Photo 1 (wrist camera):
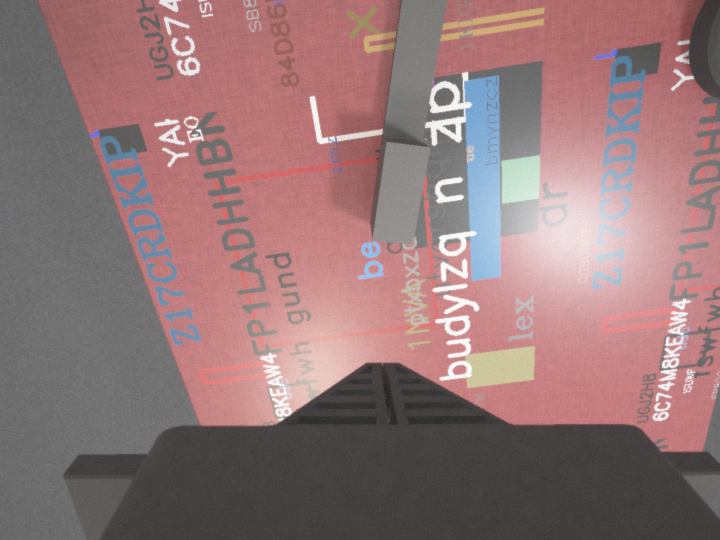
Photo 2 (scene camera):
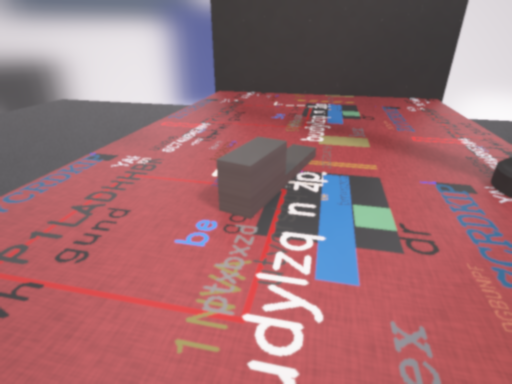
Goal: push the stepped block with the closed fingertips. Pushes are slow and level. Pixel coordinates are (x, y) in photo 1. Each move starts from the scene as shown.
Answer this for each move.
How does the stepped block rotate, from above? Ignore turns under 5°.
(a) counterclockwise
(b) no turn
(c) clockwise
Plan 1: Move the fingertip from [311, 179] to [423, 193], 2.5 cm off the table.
a
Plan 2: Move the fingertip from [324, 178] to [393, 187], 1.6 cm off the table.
a
